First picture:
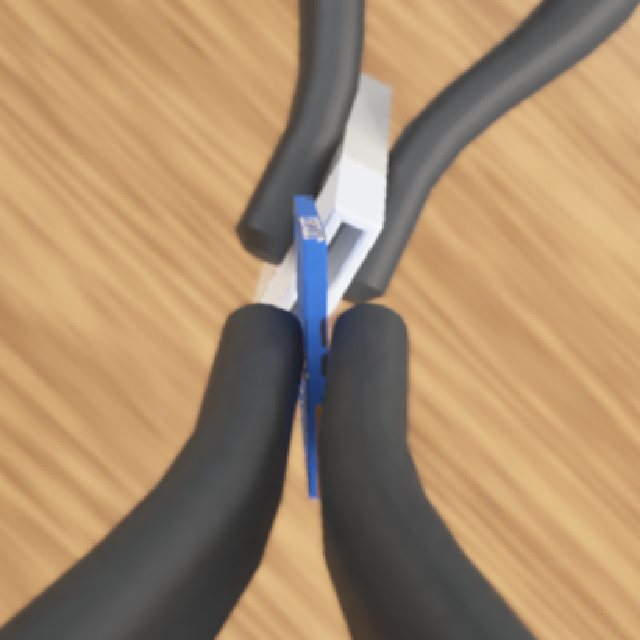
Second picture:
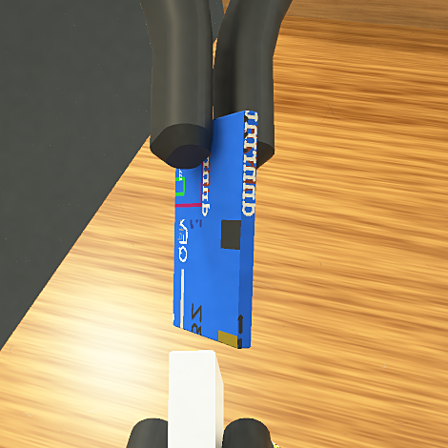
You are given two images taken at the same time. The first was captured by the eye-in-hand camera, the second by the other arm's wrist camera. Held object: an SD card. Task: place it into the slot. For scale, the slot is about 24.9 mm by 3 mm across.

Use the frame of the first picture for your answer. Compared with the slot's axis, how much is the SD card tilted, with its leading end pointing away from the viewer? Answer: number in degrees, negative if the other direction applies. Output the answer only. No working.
21

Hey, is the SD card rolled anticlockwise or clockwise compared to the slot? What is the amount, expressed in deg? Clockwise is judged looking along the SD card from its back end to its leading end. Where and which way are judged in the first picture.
28° anticlockwise

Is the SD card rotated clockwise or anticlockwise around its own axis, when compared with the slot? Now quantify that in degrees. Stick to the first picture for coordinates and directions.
28° anticlockwise

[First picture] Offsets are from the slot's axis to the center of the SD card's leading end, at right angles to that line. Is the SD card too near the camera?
Yes

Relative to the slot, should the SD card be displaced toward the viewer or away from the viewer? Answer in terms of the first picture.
Away from the viewer
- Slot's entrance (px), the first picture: (306, 306)
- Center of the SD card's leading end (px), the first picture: (305, 296)
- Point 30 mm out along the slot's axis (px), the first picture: (278, 469)
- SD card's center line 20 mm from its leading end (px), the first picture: (312, 337)
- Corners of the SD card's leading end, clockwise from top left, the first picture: (294, 195), (312, 195), (316, 396), (298, 397)
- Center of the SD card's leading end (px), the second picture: (208, 336)
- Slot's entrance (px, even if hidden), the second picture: (199, 367)
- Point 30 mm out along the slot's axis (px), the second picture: (200, 190)
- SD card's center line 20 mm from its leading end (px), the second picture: (211, 203)
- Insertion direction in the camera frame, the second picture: [0.02, 0.97, -0.25]
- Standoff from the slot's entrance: 0.4 cm
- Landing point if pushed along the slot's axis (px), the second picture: (208, 363)
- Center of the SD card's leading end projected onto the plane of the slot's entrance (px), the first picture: (308, 278)

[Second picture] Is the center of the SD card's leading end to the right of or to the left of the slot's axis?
Right

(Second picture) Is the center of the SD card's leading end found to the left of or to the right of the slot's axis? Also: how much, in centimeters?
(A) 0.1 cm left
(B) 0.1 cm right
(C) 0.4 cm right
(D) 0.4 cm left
B
